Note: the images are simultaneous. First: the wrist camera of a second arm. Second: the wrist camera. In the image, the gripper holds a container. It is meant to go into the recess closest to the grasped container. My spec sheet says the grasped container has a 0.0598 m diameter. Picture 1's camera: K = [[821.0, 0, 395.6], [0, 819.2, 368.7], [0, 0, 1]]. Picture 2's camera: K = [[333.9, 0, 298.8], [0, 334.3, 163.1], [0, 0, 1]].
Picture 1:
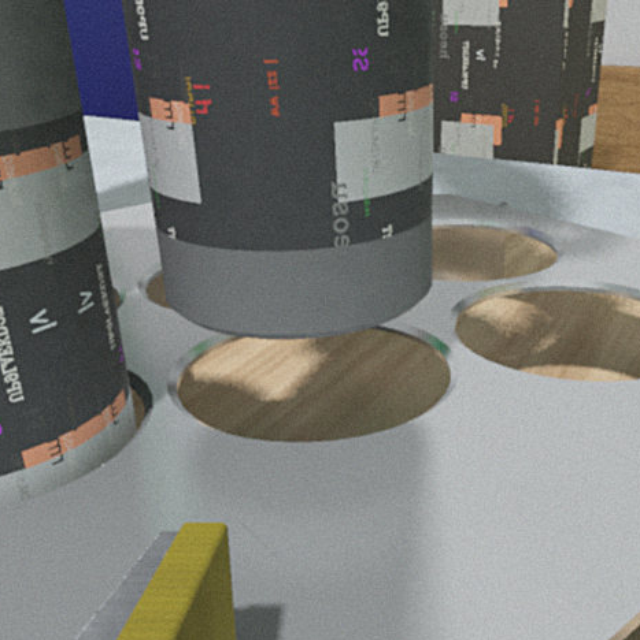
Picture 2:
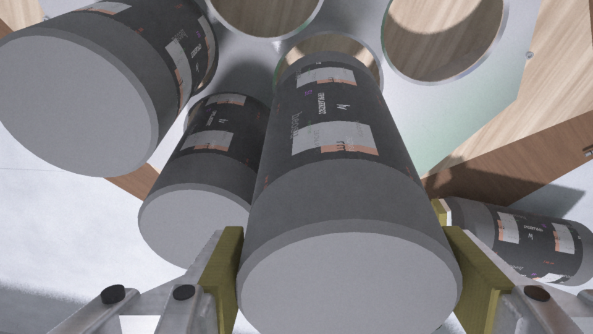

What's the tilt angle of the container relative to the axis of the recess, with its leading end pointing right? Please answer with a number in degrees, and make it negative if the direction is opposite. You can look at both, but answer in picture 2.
0
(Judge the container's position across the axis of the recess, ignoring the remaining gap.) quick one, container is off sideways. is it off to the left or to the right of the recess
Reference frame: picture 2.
to the left
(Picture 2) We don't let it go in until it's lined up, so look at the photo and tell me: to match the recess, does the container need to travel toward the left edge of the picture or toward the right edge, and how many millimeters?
Toward the right edge, 2.2 mm
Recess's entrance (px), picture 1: [315, 367]
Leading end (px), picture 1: [301, 290]
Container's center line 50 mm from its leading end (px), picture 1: [284, 57]
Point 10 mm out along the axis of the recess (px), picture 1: [313, 329]
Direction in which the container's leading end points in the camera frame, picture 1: [0.02, 0.90, 0.44]
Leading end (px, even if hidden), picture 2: [325, 102]
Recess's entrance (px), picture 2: [327, 88]
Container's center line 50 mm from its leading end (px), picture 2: [330, 149]
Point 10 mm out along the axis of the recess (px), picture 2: [328, 95]
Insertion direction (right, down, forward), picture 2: [0.01, -0.57, 0.82]
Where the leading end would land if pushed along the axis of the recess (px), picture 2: [324, 89]
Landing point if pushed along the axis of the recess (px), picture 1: [306, 367]
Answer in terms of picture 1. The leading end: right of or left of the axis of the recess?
Left
